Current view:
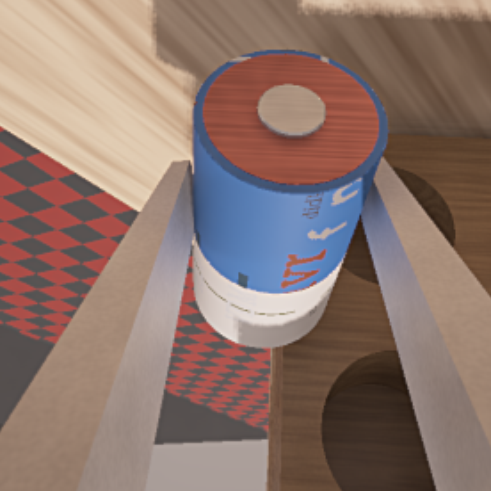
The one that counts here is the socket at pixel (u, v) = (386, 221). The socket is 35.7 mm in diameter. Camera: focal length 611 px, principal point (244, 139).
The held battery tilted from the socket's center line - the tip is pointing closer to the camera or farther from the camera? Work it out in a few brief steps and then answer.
Tip at (261, 282)
50 mm back along its center line: (283, 154)
If it were straight, that would be at (267, 172)
The difference has a component of 22.7 px farther from the camera
At about 4.68 px/mm, that's 22.7 / 4.68 = 4.9 mm
Its back end leans asin(4.9 / 50) = 6° that way, so its tip points closer to the camera
Answer: Closer
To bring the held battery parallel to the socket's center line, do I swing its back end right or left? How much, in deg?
2 deg left
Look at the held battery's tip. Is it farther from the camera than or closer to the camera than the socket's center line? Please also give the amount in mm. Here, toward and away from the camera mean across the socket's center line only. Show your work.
Tip at (261, 282), socket at (386, 221)
Gap along the axis ≈ 1.7 mm
Pushed straight in, it lands at (260, 284)
Its miss has a component of 94.8 px closer to the camera
Scale that way ≈ 3.56 px/mm
Offset = 94.8 / 3.56 = 26.6 mm
Answer: 26.6 mm closer
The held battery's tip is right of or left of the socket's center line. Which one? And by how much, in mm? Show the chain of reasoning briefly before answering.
Tip at (261, 282), socket at (386, 221)
Gap along the axis ≈ 1.7 mm
Pushed straight in, it lands at (260, 284)
Its miss has a component of 105.8 px left
Scale that way ≈ 3.98 px/mm
Offset = 105.8 / 3.98 = 26.6 mm
Answer: 26.6 mm left
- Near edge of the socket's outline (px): (374, 283)
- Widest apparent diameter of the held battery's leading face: 135 px
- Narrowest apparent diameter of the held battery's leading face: 122 px
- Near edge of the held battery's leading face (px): (241, 344)
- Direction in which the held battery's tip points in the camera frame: [-0.06, 0.65, 0.76]
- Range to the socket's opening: 16.7 cm
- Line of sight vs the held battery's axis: 28 deg
